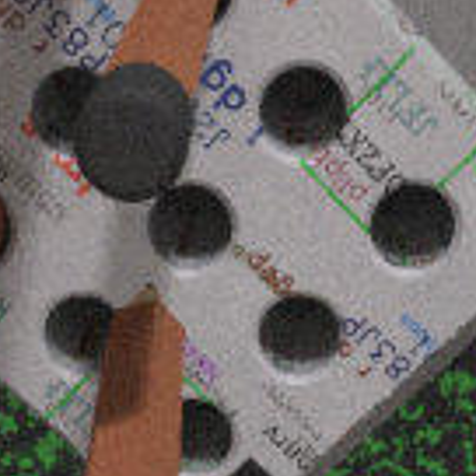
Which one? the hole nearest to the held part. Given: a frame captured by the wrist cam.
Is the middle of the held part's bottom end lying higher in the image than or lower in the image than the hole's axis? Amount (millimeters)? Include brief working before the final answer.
Leading end at [150, 286], hole at [189, 229]
Gap along the axis ≈ 22.2 mm
Pushed straight in, it lands at [161, 240]
Its miss has a component of 11.3 px toward the bottom of the picture
Scale that way ≈ 7.45 px/mm
Offset = 11.3 / 7.45 = 1.5 mm
=> lower, 1.5 mm

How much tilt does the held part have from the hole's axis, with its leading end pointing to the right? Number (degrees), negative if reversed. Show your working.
Leading end at [150, 286]
50 mm back along its center line: [135, 425]
If it were straight, that would be at [116, 426]
The difference has a component of 19.1 px to the right
At about 10.01 px/mm, that's 19.1 / 10.01 = 1.9 mm
Its rear end leans asin(1.9 / 50) = 2° that way, so its leading end points to the left
=> -2

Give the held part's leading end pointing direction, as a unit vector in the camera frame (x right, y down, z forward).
[0.00, -0.49, 0.87]

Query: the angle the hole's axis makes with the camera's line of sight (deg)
14°

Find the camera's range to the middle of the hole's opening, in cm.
24.9 cm

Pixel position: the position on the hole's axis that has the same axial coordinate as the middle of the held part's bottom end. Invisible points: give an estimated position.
[180, 274]
